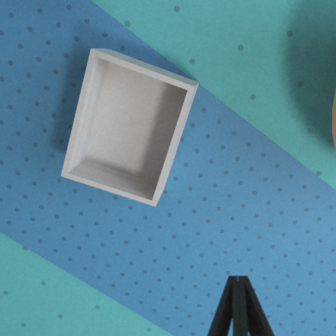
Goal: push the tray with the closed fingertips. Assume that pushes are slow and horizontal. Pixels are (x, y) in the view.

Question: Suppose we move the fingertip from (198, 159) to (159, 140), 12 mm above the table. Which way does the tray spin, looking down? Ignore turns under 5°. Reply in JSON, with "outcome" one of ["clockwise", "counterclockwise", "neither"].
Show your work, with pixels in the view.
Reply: In the view, it goes mostly left.
The center of mass is at (133, 126).
The push's line passes through the center of mass.
Pushing left, through the center of mass, slides it with almost no turn.
Answer: {"outcome": "neither"}
